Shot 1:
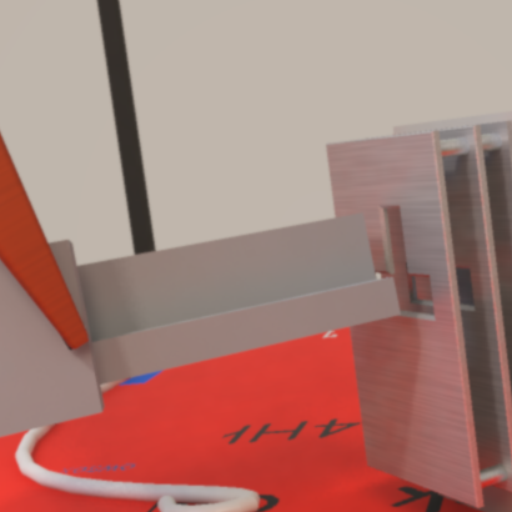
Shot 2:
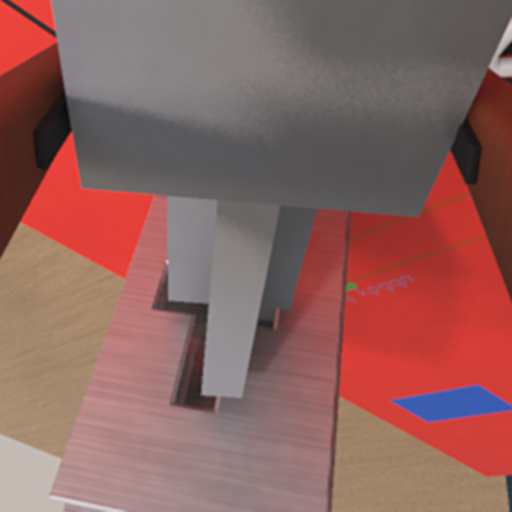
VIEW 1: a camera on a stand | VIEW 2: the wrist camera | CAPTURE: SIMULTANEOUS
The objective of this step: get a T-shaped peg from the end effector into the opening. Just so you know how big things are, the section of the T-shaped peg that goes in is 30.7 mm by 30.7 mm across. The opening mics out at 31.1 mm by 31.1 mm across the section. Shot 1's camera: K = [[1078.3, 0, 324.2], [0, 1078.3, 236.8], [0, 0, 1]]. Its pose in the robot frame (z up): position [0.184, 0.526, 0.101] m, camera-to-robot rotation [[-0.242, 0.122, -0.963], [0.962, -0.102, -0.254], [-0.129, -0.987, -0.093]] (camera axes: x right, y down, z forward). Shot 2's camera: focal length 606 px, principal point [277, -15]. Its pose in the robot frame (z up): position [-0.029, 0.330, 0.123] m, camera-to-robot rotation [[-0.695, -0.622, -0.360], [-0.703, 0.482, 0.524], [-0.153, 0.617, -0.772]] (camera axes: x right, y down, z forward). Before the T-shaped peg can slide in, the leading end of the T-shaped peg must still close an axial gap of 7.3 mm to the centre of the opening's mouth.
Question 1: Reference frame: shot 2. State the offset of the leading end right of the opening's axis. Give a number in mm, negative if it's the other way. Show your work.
Leading end at [227, 324], opening at [209, 333]
Gap along the axis ≈ 7.3 mm
Pushed straight in, it lands at [228, 336]
Its miss has a component of 18.4 px right
Scale that way ≈ 4.01 px/mm
Offset = 18.4 / 4.01 = 4.6 mm
So: +4.6

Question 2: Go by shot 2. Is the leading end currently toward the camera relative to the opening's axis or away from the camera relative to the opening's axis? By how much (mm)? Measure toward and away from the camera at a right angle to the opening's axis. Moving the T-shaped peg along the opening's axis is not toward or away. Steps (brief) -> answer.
Shot 2: leading end at [227, 324], opening at [209, 333]
Shot 1: leading end at [366, 265], opening at [395, 261]
Let g be the gap along the axis, d the offset away from shot 2's camera, and s the offset to the right in shot 2
s ≈ 4.6 mm
In shot 2 it looks 1.2 mm out along the axis: 0.37 g + 0.93 d - 0.03 s = 1.2
In shot 1 it looks 8.7 mm out along the axis: 0.84 g - 0.1 d + 0.53 s = 8.7
Solving: g = 7.3 mm, d = -1.5 mm
So: Toward, 1.5 mm

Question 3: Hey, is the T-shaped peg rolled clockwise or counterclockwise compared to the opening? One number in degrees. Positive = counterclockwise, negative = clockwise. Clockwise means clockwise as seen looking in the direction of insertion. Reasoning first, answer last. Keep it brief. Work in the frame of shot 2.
Across its leading end, its midline runs from [165, 319] to [289, 329]
Matched to the opening, that would run from [166, 311] to [289, 337]
So it's rolled about 7° counterclockwise
So: +7
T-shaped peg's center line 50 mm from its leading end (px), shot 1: [207, 298]
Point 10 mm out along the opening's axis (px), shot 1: [367, 266]
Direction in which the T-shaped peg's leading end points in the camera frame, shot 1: [0.90, -0.17, 0.41]
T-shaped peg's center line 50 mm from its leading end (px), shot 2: [242, 213]
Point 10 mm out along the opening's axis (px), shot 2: [207, 316]
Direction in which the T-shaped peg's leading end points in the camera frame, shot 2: [-0.11, 0.78, 0.62]
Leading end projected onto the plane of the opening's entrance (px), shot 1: [386, 261]

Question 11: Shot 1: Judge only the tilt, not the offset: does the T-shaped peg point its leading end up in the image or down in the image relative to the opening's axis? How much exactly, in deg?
0°

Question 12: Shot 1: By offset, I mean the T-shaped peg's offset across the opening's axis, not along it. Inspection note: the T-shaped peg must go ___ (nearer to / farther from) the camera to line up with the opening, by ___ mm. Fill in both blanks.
Nearer to, 4.8 mm

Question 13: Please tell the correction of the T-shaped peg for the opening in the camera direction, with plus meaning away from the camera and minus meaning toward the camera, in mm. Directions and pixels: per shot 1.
-4.8 mm
